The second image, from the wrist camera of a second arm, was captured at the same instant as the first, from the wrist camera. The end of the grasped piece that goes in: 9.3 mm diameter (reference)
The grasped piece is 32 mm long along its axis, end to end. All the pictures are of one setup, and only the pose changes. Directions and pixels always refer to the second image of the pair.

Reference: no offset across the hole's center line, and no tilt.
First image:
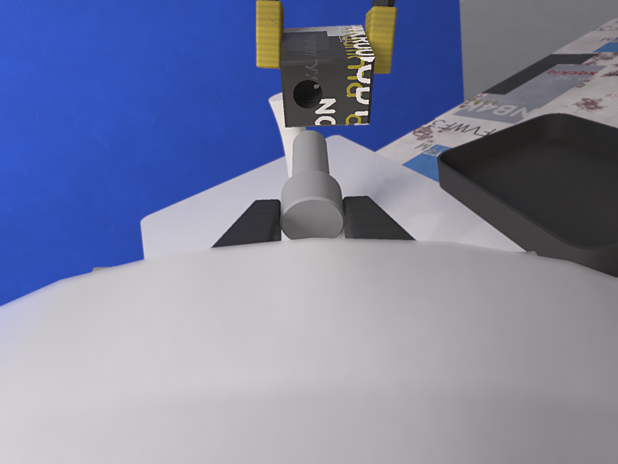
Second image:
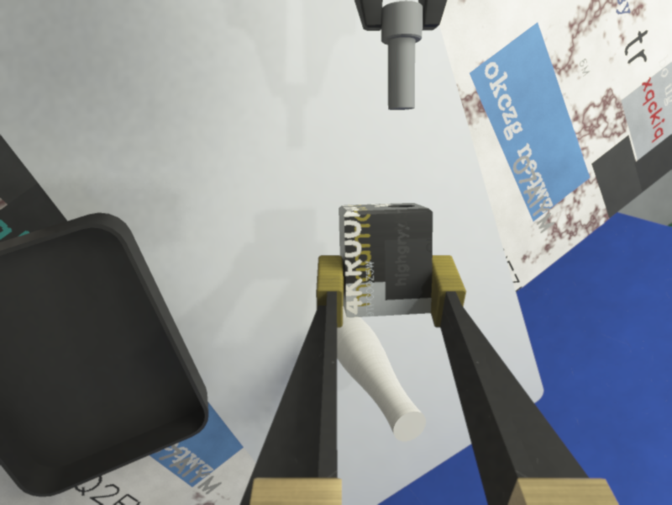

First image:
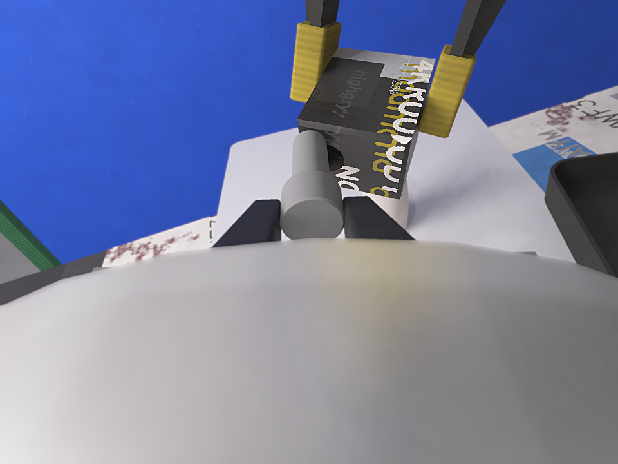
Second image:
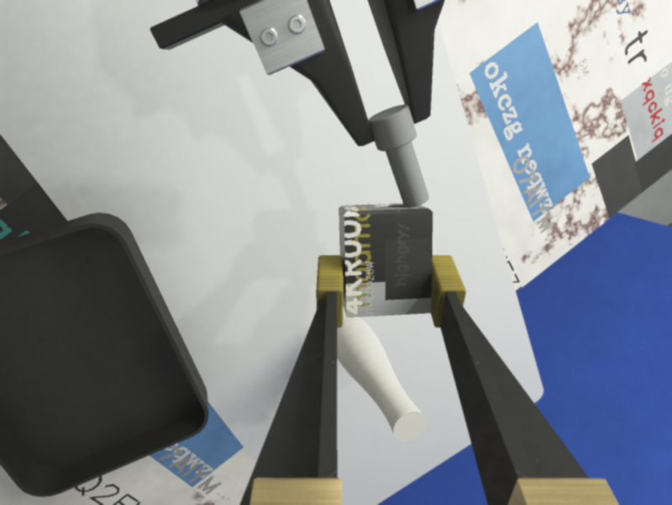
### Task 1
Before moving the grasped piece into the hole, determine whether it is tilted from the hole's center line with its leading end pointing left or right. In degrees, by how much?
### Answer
right, 17°
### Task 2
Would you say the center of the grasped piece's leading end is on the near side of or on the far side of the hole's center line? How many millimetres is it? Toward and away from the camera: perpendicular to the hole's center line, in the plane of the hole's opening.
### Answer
near side, 4.1 mm
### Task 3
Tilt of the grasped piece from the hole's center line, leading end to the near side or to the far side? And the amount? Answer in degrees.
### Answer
far side, 17°
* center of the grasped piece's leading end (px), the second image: (416,201)
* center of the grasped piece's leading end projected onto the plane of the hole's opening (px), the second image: (416,207)
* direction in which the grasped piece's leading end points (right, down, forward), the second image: [0.37, 0.83, 0.41]
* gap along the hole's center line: 2.1 mm

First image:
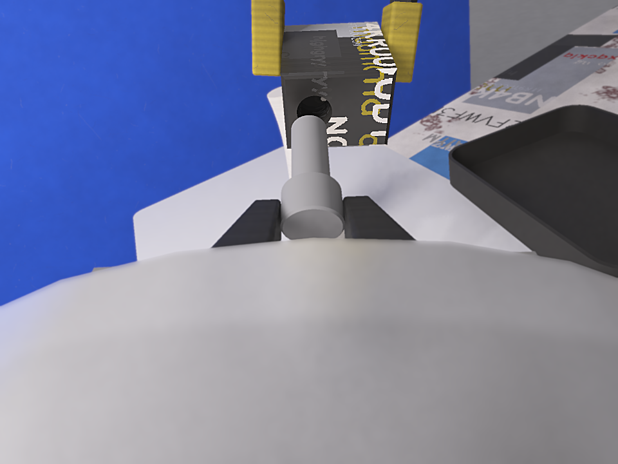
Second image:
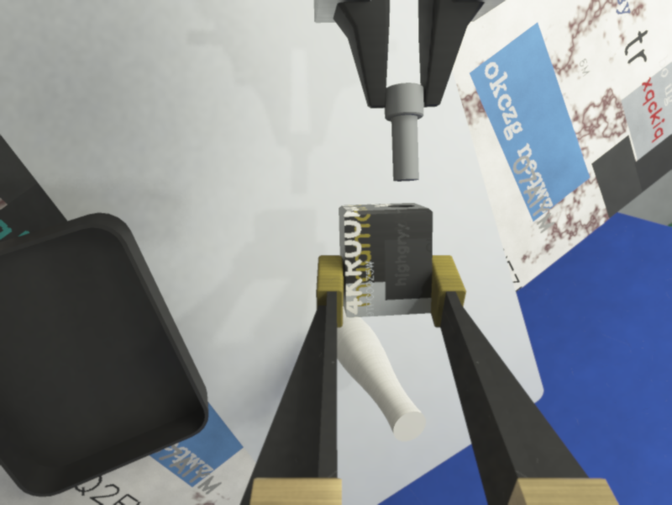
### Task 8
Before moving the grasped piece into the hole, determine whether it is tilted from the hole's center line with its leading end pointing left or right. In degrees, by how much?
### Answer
right, 2°
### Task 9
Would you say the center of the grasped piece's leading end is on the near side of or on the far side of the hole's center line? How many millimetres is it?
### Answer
far side, 0.3 mm
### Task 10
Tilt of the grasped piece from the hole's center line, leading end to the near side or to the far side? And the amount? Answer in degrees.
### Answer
near side, 8°
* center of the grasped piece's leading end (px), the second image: (406,180)
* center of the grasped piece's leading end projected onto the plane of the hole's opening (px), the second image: (405,205)
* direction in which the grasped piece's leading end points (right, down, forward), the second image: [0.04, 1.00, 0.06]
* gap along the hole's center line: 9.3 mm

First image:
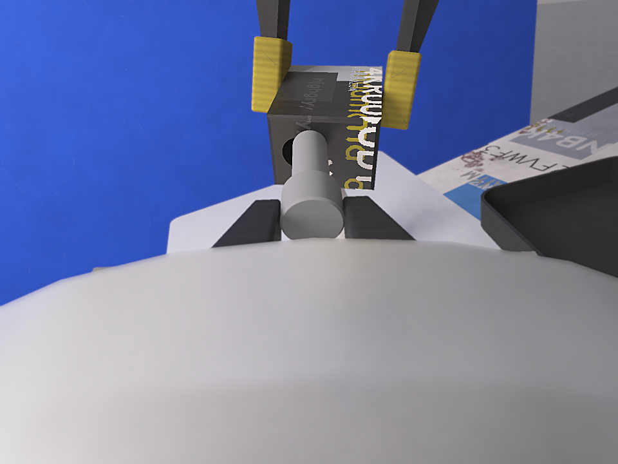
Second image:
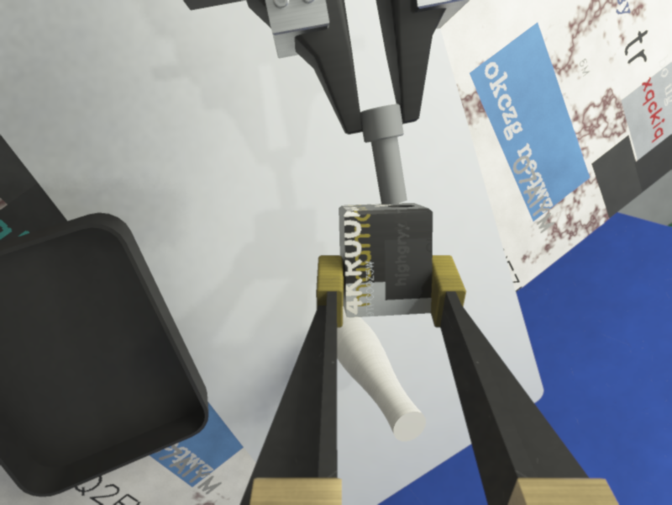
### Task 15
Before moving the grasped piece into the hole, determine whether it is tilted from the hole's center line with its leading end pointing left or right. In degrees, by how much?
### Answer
right, 9°
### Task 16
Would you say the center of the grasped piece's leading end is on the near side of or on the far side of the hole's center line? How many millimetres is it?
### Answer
near side, 4.3 mm
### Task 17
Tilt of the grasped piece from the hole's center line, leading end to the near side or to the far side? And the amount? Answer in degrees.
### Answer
far side, 2°
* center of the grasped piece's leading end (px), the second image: (394,202)
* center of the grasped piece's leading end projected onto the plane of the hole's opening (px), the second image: (394,207)
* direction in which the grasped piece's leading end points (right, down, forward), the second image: [0.19, 0.96, 0.22]
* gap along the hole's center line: 1.9 mm

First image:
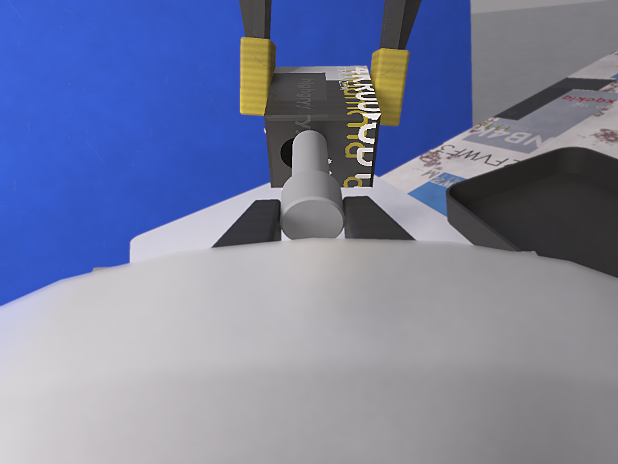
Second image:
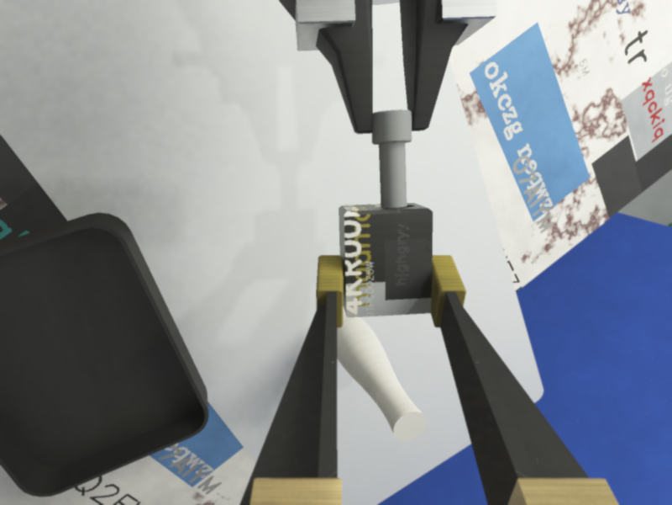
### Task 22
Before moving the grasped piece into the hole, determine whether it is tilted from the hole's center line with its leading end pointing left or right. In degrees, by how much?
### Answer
right, 2°
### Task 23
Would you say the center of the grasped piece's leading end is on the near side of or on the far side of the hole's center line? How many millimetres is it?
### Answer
near side, 3.2 mm
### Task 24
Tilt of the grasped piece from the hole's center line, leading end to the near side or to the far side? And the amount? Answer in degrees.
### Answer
near side, 1°
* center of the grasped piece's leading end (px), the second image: (393,206)
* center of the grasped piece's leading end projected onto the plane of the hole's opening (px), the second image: (393,207)
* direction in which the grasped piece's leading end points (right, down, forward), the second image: [0.06, 0.98, 0.19]
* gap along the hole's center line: 0.3 mm

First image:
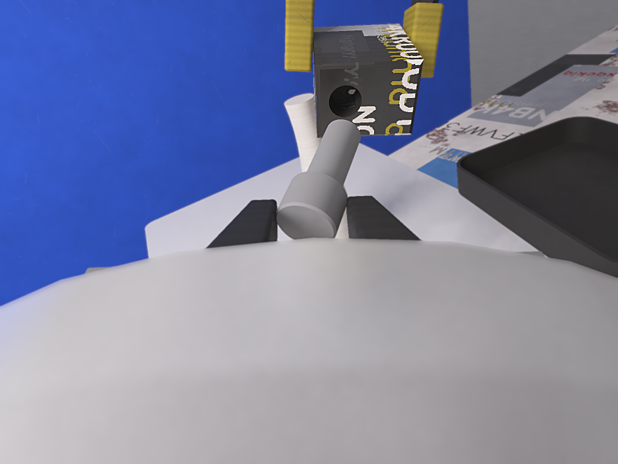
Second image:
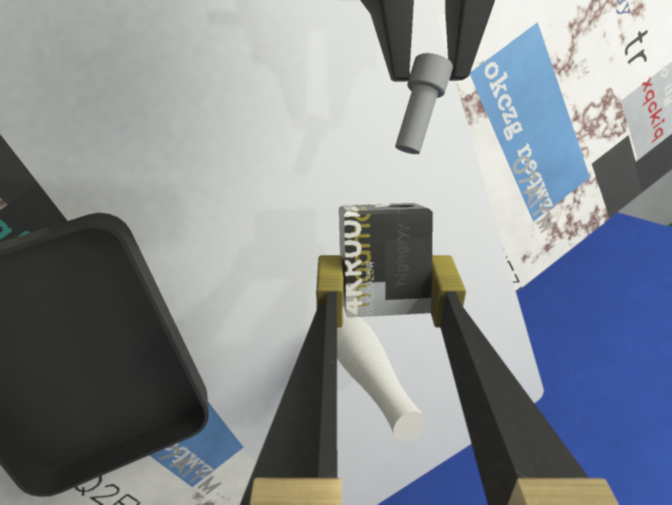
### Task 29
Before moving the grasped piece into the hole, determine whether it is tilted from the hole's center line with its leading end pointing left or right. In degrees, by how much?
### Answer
left, 17°
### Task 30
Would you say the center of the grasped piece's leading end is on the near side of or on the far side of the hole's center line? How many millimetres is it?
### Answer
far side, 0.6 mm
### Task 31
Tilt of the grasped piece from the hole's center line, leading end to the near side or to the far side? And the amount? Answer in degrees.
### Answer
near side, 14°
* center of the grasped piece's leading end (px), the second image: (407,149)
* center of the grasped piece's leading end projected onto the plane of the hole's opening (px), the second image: (407,205)
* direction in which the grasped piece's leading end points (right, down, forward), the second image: [-0.29, 0.96, 0.02]
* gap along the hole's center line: 19.9 mm
